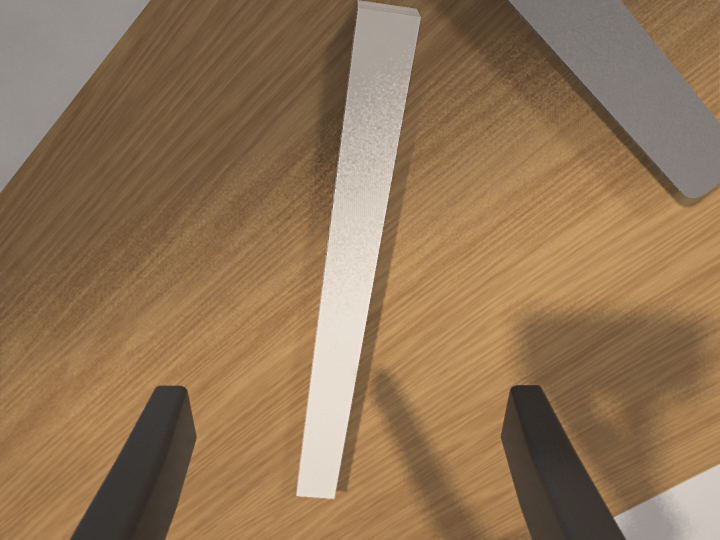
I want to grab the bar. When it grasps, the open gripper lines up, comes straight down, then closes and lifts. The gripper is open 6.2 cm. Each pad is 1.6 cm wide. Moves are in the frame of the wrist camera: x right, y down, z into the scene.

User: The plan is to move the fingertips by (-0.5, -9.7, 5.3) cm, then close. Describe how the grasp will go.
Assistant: It's held firmly, and lifts cleanly.

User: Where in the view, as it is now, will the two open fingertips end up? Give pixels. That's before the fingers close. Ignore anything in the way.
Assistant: (228, 32) and (444, 33)

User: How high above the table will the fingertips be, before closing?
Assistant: 0.8 cm

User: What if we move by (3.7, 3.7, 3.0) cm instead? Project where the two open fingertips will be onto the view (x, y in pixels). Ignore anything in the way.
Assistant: (375, 533) and (623, 531)

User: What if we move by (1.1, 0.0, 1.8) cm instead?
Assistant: (261, 397) and (533, 397)
